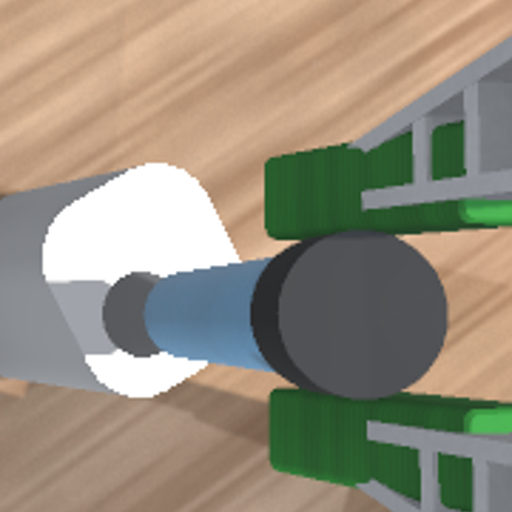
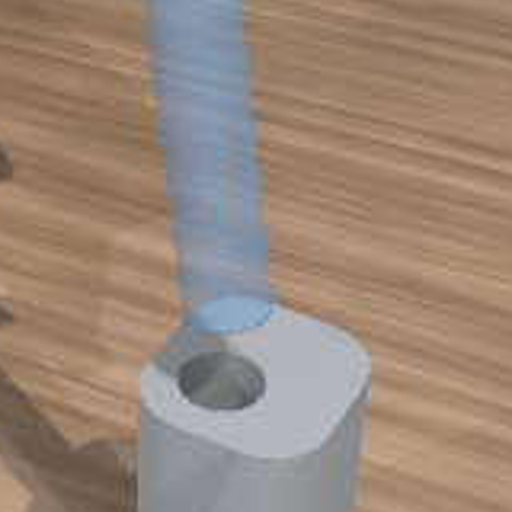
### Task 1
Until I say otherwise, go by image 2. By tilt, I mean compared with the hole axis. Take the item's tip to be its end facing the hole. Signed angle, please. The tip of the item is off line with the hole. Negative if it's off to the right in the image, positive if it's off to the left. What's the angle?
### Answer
-8.8°
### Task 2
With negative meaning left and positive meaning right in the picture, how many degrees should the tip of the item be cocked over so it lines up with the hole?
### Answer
-8.8°
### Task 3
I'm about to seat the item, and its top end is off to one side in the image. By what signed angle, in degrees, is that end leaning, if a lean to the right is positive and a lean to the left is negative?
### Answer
-8.8°
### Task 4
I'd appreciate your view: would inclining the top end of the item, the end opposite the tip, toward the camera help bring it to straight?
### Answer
Yes
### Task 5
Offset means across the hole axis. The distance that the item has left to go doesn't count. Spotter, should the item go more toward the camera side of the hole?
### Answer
No
